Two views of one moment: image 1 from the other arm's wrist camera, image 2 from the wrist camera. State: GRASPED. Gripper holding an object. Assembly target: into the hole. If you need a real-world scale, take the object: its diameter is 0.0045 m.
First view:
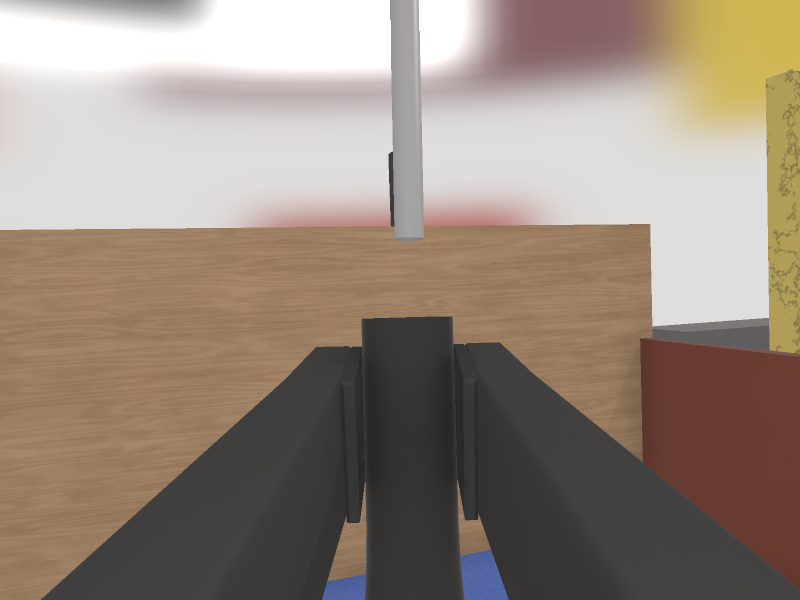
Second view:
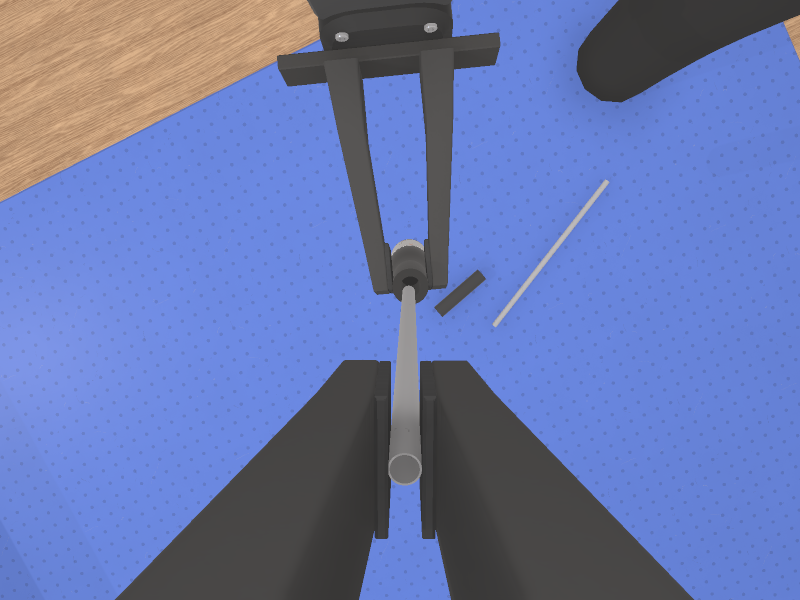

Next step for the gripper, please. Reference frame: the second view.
It's lined up and straight, so slide it straight in.

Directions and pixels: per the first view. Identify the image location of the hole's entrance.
(406, 317)

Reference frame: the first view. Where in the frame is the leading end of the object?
(409, 239)

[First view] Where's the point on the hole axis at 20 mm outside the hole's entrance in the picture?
(403, 187)

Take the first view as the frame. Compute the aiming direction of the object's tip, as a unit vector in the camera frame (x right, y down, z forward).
[0.02, 1.00, -0.04]

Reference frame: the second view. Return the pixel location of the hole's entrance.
(410, 286)

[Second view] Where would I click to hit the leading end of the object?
(408, 291)

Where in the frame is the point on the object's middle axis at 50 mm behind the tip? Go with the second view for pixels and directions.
(408, 317)

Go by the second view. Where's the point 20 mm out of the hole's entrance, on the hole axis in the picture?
(410, 294)

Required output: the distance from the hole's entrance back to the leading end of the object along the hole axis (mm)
12.0 mm

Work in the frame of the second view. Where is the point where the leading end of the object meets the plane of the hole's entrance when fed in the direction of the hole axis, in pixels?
(408, 287)

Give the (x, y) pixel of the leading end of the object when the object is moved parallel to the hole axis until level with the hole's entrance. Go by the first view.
(411, 317)
